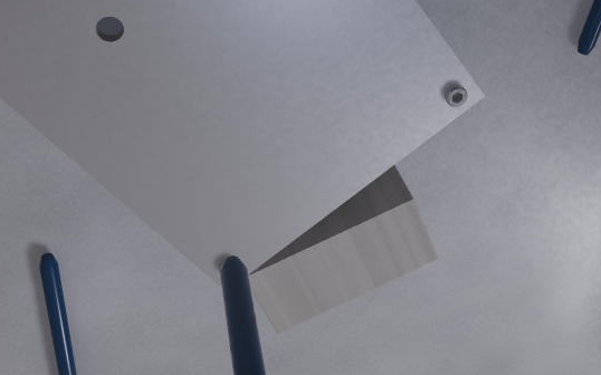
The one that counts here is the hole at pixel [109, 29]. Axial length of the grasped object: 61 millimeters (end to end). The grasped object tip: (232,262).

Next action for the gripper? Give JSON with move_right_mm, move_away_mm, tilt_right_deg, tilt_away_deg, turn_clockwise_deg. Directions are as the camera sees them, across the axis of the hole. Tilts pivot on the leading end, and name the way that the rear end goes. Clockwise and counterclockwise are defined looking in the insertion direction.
{"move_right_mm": -18.9, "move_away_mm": -27.9, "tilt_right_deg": 0, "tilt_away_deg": -2, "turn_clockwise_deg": 0}
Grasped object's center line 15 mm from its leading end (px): (241,323)
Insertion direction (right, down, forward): [-0.24, -0.42, 0.87]
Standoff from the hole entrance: 43.3 mm
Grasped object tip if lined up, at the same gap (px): (102,131)
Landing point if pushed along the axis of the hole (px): (211,141)
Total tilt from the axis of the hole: 2°
